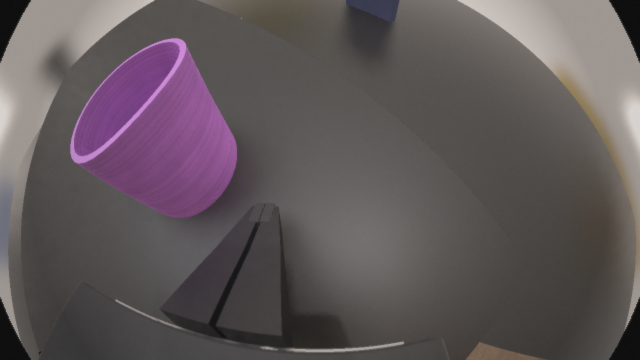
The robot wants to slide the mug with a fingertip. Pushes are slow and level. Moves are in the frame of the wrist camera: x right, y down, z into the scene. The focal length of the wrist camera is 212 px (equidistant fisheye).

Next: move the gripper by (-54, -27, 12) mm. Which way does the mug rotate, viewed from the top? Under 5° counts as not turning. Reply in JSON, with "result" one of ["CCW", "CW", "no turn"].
{"result": "no turn"}

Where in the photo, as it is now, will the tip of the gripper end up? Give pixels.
(195, 169)

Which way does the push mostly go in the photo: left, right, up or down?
left

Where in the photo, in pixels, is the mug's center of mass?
(160, 136)

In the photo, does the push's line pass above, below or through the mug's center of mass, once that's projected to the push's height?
Through it

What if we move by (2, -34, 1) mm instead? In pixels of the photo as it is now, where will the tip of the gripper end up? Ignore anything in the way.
(271, 154)

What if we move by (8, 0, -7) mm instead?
(279, 220)

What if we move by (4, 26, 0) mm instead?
(276, 261)

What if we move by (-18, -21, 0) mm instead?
(236, 178)
